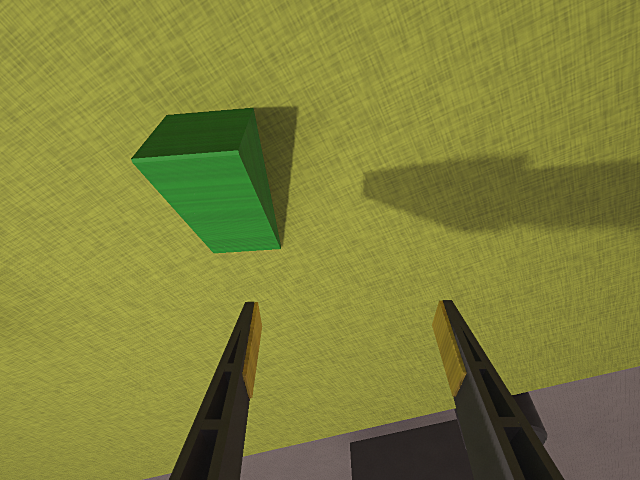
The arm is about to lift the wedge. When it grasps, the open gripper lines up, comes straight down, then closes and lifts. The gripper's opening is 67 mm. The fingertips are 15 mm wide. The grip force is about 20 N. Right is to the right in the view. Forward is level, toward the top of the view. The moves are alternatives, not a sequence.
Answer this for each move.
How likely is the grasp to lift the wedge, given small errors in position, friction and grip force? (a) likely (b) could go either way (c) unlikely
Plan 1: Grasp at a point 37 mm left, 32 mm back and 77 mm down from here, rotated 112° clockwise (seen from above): c
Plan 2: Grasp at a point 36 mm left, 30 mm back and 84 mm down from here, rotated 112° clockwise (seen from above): c
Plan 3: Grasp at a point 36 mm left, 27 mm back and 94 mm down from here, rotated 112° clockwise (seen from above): c
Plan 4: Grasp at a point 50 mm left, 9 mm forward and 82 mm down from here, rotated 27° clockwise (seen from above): c
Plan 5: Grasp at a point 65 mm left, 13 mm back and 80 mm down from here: a
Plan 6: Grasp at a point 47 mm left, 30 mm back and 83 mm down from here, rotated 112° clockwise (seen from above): c
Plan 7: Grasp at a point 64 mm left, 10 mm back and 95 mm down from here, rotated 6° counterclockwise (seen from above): a
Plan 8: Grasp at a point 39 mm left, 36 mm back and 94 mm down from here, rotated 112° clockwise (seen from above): c
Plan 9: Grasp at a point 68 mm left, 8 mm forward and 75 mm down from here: a
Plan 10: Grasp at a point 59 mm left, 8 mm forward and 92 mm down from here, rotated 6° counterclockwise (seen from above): a
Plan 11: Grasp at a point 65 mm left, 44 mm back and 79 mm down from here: c
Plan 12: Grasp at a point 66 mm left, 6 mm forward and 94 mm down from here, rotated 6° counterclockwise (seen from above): a
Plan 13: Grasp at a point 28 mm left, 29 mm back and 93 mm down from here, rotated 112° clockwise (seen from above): c
